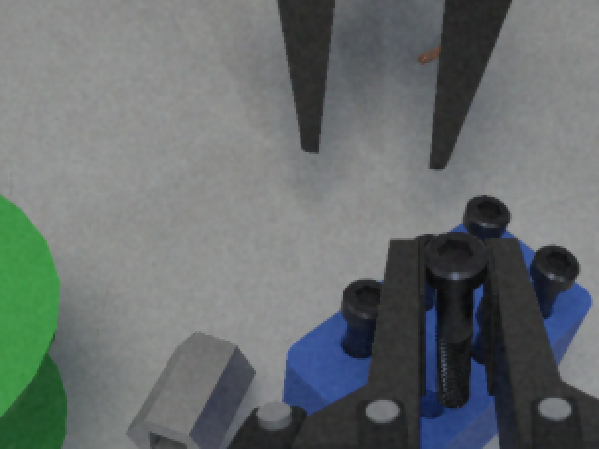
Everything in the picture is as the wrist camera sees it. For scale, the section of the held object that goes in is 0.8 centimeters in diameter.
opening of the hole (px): (428, 402)
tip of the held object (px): (453, 395)
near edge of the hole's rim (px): (423, 415)
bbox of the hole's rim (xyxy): [411, 387, 445, 417]
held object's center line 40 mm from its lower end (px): (455, 284)
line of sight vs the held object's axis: 34°
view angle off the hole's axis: 35°
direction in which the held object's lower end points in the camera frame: [0.00, 0.60, 0.80]
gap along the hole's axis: 4 mm
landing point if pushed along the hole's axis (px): (449, 404)
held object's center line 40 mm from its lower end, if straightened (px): (496, 287)

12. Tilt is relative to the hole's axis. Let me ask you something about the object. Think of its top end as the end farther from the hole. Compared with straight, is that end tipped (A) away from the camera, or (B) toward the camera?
B

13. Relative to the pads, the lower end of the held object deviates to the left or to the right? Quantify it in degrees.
right, 1°

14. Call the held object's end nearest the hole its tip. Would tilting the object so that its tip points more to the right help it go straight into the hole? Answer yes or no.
no

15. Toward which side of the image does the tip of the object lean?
Right
